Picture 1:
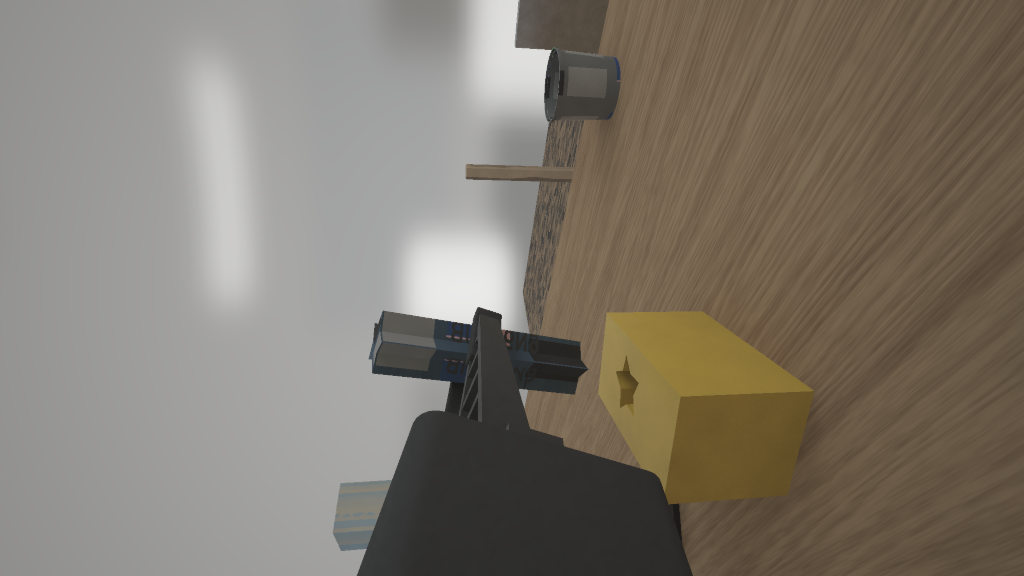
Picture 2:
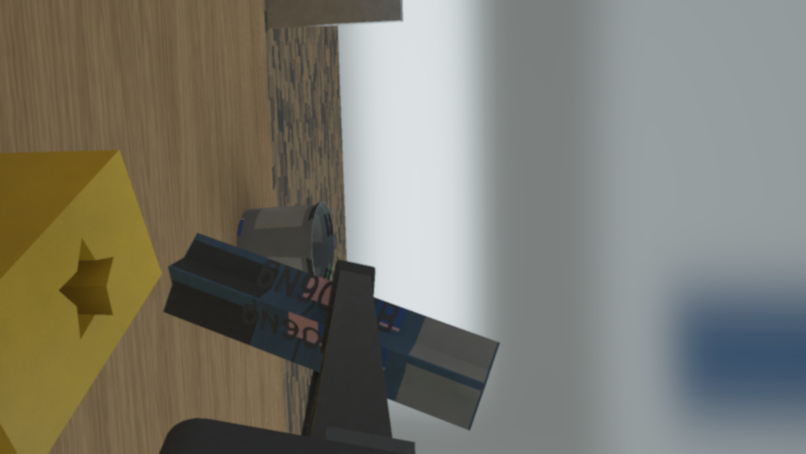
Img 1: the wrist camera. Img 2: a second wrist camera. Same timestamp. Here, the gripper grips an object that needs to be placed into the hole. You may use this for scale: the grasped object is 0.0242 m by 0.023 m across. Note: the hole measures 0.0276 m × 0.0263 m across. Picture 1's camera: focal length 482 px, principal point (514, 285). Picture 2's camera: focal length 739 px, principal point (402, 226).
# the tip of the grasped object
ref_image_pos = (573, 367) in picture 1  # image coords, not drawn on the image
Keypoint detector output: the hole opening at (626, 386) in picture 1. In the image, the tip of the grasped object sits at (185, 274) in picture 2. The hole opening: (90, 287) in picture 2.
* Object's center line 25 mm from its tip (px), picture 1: (525, 361)
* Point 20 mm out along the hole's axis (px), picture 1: (583, 388)
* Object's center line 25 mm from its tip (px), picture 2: (263, 303)
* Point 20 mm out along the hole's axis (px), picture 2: (158, 288)
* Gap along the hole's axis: 22.1 mm
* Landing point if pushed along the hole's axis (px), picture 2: (114, 274)
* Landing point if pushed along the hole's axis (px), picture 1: (618, 366)

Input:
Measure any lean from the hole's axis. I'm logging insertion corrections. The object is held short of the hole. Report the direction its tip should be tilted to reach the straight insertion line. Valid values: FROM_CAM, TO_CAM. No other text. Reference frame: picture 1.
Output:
TO_CAM

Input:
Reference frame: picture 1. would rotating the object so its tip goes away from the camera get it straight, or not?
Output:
no

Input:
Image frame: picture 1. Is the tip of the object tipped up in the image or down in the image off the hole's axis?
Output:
Down

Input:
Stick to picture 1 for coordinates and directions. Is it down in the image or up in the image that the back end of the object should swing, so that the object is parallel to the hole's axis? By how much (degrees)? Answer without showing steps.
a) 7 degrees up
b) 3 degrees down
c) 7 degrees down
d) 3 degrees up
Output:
c

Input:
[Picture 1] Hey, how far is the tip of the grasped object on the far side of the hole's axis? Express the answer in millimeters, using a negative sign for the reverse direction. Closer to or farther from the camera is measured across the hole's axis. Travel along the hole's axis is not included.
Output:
8.2

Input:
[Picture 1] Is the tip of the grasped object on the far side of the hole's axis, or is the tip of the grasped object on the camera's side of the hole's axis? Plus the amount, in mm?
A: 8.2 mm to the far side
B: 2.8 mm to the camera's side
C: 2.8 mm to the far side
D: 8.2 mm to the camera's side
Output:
A

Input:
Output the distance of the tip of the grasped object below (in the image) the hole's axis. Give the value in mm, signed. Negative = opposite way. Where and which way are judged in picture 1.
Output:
-9.5

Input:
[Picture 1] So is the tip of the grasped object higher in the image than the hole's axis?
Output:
Yes

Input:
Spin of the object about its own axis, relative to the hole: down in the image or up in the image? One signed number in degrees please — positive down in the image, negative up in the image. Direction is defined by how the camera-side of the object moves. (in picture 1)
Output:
12

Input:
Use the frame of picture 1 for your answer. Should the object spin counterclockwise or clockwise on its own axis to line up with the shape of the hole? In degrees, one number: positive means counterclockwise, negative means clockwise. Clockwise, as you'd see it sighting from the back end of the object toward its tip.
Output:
12
